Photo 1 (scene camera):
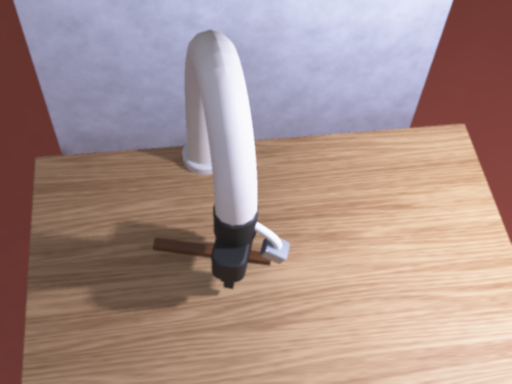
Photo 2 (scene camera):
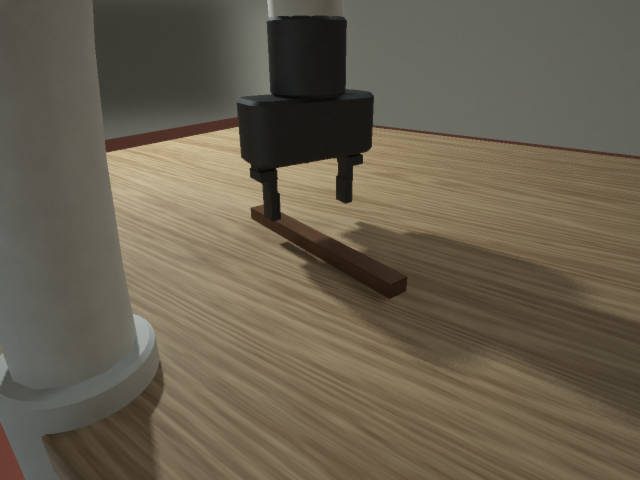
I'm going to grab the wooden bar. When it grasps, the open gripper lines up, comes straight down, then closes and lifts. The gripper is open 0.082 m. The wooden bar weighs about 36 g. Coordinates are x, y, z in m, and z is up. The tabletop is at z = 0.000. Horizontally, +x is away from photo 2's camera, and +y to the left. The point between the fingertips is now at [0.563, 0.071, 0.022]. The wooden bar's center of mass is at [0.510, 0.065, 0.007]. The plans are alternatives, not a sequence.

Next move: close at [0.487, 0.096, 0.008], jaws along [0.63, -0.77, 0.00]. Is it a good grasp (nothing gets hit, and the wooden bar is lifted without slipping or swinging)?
No

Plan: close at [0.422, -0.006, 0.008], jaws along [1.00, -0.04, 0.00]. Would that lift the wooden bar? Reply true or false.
false
